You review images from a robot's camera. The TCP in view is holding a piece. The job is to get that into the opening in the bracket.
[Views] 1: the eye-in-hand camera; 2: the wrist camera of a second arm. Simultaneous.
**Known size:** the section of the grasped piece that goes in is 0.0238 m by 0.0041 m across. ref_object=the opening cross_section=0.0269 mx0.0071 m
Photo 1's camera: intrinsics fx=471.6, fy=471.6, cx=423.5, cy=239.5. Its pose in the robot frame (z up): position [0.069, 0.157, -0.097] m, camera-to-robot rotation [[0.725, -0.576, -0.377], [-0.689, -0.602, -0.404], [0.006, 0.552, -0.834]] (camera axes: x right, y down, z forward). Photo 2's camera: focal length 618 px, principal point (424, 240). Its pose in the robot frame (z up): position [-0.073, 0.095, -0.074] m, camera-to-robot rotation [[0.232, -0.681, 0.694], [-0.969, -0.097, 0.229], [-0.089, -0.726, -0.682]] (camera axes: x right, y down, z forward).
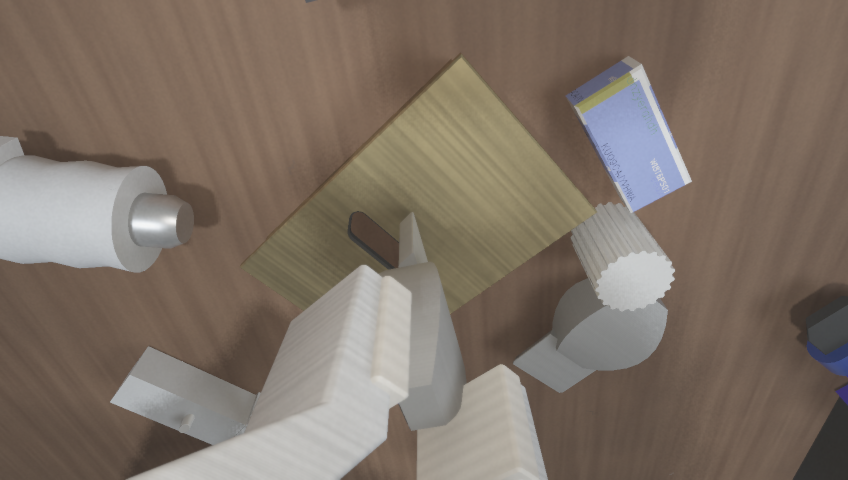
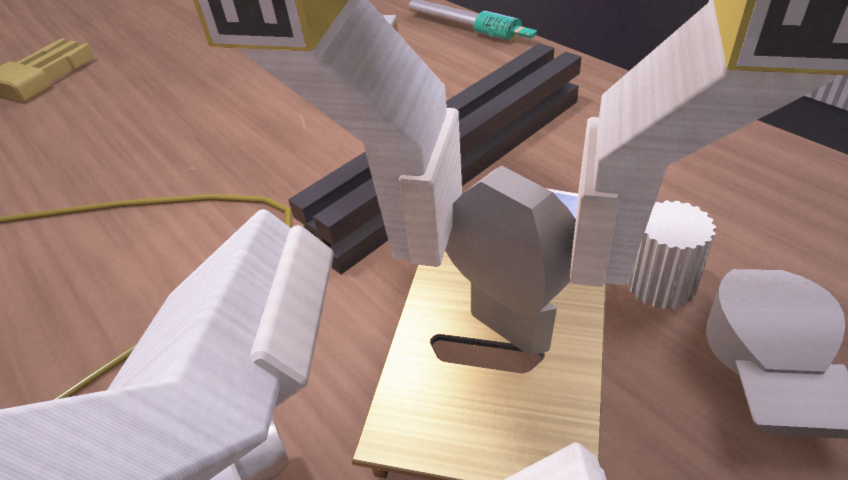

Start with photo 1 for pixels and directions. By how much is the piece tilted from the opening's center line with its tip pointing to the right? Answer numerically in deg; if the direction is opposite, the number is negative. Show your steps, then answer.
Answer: Tip at (416, 249)
30 mm back along its center line: (418, 340)
If it were straight, that would be at (415, 335)
The difference has a component of 4.0 px to the right
At about 4.99 px/mm, that's 4.0 / 4.99 = 0.8 mm
Its back end leans asin(0.8 / 30) = 2° that way, so its tip points to the left
Answer: -2

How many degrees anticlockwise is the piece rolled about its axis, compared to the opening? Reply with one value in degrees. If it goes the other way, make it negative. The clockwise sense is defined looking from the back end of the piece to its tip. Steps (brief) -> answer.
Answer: Across its tip, its midline runs from (409, 251) to (423, 248)
Matched to the opening, that would run from (411, 254) to (422, 245)
So it's rolled about 30° clockwise
Answer: -30

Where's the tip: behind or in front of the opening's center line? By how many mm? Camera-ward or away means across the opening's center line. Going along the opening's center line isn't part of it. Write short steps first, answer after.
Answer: Photo 1: tip at (416, 249), opening at (388, 251)
Photo 2: tip at (504, 330), opening at (484, 353)
Let g be the gap along the axis, d the offset away from photo 1's camera, and s the offset to the right in photo 1
s ≈ 7.2 mm
In photo 1 it looks -1.2 mm out along the axis: 0.58 g + 0.82 d - 0.04 s = -1.2
In photo 2 it looks 5.5 mm out along the axis: 0.59 g - 0.69 d + 0.42 s = 5.5
Solving: g = 1.6 mm, d = -2.2 mm
Answer: 2.2 mm in front

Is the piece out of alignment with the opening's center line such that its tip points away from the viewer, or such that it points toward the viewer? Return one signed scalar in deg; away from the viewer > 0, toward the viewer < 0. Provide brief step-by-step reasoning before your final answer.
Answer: If it were straight, the piece would be seen about 35° from end-on
It's seen about 37° from end-on
Its back end leans 37 - 35 = 2° away from the viewer, so its tip points toward the viewer
Answer: -2
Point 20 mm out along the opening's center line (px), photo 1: (382, 303)
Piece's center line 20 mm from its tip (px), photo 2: (509, 275)
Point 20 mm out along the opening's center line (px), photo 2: (482, 298)
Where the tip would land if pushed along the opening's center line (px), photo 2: (504, 334)
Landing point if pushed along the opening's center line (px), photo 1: (416, 246)

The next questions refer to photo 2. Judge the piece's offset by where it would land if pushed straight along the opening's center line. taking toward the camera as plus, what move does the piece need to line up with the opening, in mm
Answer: +5.8 mm

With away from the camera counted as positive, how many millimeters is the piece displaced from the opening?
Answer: 5.8 mm
